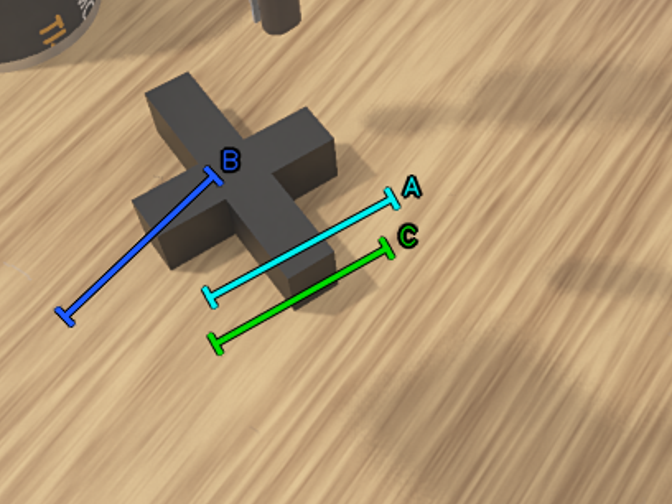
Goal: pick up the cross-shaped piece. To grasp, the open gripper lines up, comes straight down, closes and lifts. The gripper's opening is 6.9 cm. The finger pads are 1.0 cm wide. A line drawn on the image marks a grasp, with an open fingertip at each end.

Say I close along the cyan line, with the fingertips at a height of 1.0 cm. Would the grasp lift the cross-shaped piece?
Yes
